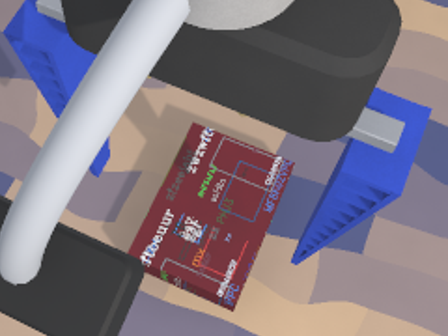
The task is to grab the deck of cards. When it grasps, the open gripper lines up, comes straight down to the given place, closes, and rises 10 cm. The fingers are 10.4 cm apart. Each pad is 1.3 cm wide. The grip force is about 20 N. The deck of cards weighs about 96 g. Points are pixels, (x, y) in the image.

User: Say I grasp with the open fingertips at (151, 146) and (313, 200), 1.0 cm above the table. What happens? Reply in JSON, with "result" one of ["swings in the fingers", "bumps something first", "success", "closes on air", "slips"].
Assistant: {"result": "success"}
